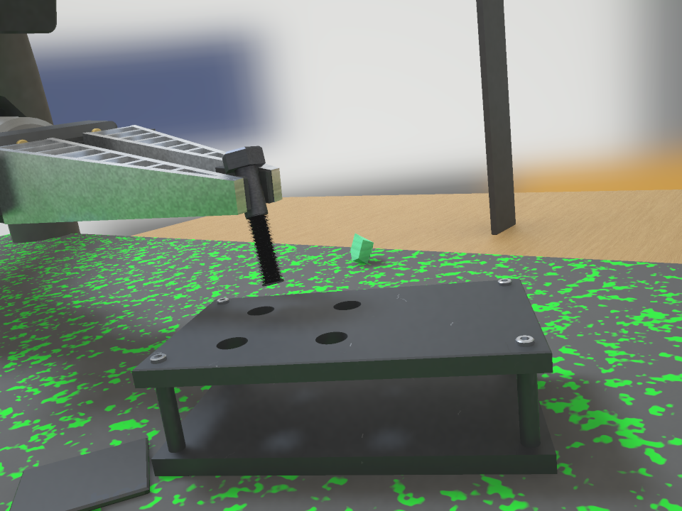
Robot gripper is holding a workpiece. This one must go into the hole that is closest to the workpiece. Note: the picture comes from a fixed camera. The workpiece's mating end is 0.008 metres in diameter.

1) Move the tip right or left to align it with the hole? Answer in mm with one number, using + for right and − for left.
-5.5

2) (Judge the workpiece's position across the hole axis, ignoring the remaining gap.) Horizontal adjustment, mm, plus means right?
-5.5 mm

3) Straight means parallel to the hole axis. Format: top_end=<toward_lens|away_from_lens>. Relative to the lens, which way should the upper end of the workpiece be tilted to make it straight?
top_end=toward_lens

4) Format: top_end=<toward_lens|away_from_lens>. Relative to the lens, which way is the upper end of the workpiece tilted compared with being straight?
top_end=away_from_lens

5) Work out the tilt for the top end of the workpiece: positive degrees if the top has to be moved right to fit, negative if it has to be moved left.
+4°
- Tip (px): (273, 283)
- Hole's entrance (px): (260, 310)
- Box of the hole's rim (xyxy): [247, 306, 274, 315]
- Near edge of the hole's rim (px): (261, 315)
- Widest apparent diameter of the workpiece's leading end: 23 px
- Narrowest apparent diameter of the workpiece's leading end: 2 px
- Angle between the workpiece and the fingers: 73°
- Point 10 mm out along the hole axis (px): (256, 282)
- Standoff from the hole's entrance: 8.9 mm
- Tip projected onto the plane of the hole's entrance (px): (277, 308)
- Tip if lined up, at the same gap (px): (256, 285)
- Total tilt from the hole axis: 12°
